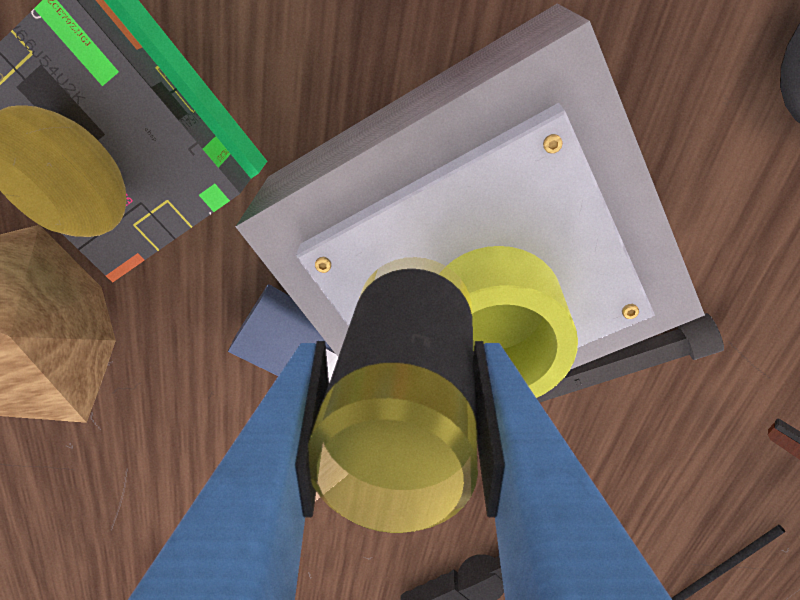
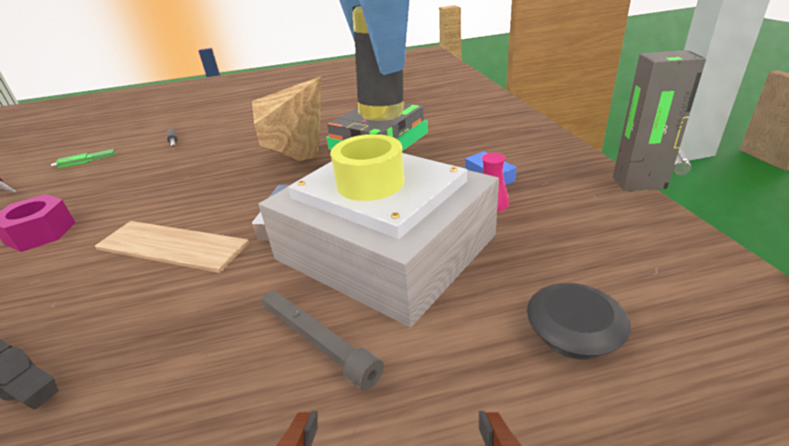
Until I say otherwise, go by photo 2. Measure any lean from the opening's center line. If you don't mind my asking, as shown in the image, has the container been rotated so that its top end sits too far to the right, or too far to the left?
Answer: Its top end sits 4° too far to the right.

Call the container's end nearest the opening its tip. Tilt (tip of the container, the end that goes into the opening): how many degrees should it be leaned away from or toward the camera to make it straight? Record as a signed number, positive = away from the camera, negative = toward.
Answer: 4°

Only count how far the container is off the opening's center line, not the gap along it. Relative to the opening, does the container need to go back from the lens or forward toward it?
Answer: Forward toward the lens, 25.7 mm.

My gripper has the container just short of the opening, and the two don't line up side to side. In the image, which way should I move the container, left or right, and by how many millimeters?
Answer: Left, 10.0 mm

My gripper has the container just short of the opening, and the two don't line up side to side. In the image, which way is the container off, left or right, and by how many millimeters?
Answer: Right, 10.0 mm

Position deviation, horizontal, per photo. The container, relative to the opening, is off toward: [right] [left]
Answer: Right
